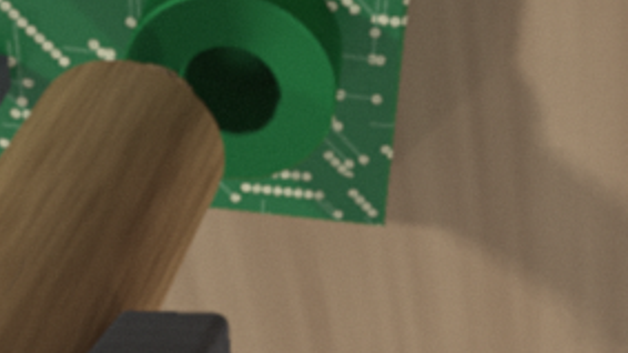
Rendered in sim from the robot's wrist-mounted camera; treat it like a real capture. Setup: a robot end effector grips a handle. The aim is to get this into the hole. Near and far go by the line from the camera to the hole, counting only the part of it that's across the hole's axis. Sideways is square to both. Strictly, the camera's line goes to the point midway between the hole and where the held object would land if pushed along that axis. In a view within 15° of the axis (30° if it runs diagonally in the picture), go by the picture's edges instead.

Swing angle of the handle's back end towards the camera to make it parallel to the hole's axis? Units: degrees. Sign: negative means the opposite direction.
-1

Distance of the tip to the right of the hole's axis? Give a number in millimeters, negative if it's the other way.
-7

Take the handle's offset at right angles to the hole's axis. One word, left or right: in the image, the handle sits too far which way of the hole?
left
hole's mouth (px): (229, 91)
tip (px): (155, 102)
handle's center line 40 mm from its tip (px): (40, 303)
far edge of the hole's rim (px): (216, 130)
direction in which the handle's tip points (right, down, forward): [0.01, -0.59, 0.81]
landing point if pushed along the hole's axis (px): (159, 90)
